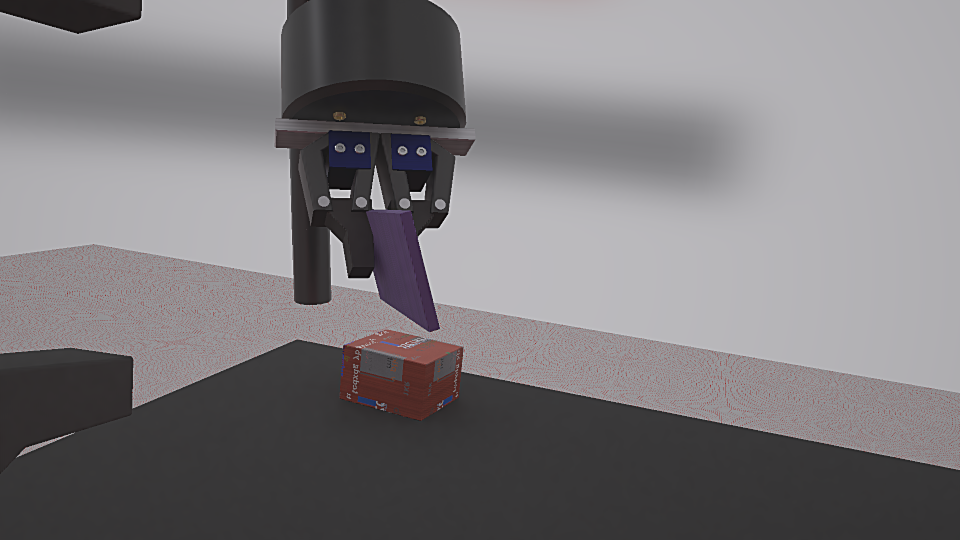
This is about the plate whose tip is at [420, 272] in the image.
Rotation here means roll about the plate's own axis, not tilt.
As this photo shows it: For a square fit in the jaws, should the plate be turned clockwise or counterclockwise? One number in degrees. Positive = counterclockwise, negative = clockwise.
-15
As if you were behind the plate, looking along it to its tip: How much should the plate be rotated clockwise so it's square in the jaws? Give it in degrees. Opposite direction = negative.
-15
